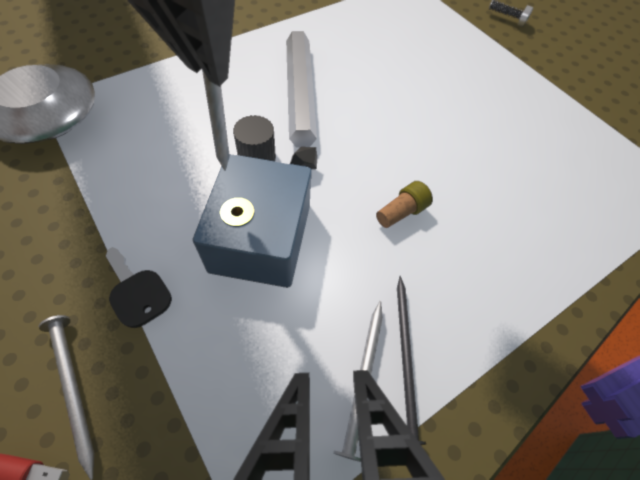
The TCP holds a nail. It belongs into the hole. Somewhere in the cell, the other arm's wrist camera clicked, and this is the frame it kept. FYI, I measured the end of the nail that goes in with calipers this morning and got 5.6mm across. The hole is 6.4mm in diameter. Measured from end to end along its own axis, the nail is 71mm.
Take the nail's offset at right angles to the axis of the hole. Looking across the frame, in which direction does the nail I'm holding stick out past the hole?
To the left.
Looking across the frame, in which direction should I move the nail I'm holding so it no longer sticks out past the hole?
To the right.
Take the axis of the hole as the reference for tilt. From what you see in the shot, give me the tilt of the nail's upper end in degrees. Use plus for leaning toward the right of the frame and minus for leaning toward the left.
4°
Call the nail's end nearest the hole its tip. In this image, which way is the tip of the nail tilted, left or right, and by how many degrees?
Left, 4 degrees
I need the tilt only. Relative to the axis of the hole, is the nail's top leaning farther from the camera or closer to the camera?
farther
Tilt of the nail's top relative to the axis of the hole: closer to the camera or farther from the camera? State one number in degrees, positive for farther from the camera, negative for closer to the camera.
3
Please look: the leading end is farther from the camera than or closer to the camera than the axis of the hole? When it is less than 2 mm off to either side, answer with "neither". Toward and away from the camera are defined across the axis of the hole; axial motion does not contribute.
farther
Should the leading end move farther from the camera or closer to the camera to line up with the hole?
closer
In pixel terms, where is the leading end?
(224, 170)
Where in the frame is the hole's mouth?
(237, 211)
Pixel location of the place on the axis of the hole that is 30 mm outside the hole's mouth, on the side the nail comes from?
(227, 169)
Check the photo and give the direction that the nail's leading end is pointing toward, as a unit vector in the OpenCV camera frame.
[-0.10, 0.56, 0.83]
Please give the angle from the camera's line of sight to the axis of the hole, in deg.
35
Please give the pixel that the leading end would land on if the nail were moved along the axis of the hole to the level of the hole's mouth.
(232, 201)
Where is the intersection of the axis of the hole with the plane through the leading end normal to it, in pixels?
(230, 181)
